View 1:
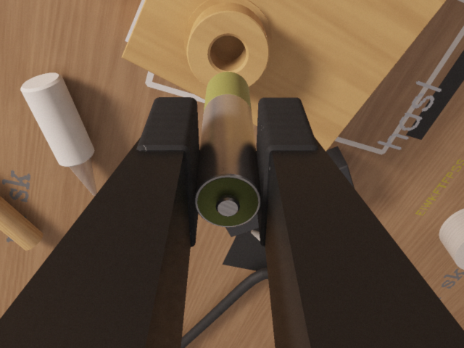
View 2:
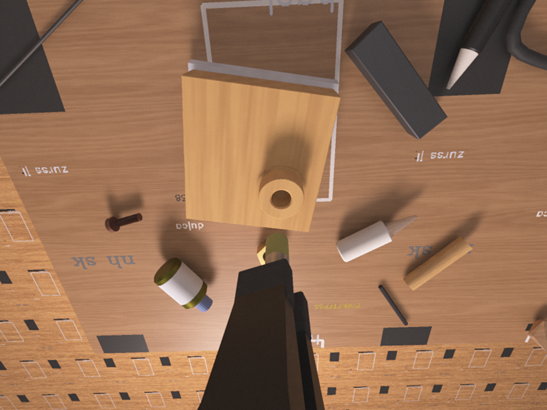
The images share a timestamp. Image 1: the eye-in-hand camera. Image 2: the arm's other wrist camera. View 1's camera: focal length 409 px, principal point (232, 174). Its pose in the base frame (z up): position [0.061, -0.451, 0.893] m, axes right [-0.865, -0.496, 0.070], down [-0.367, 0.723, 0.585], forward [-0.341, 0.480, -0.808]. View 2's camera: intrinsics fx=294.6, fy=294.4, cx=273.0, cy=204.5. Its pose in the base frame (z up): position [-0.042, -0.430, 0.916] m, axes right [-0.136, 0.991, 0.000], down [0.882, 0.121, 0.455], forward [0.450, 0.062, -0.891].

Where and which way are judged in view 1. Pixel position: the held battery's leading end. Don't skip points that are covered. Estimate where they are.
(227, 91)
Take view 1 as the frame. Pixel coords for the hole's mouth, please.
(228, 54)
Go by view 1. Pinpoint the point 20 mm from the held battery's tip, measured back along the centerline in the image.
(227, 130)
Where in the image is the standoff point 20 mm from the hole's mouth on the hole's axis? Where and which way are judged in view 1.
(228, 76)
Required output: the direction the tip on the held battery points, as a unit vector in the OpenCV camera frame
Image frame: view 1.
[-0.01, -0.56, 0.83]
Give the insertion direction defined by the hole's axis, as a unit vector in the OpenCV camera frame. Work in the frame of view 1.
[-0.01, -0.56, 0.83]
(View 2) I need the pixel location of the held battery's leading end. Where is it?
(277, 241)
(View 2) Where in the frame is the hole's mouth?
(281, 199)
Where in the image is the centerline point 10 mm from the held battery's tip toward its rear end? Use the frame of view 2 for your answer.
(277, 255)
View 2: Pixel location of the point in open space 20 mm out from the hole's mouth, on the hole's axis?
(281, 218)
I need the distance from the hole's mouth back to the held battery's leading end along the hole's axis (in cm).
3.73 cm
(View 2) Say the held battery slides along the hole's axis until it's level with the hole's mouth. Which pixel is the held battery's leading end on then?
(276, 201)
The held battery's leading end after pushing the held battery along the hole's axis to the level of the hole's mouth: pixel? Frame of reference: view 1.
(227, 46)
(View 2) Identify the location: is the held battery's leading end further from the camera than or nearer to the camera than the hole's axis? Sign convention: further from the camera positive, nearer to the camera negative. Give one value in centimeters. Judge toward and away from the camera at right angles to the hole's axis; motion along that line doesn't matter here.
0.11
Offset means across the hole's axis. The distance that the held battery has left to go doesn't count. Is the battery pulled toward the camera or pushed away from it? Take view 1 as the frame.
pulled
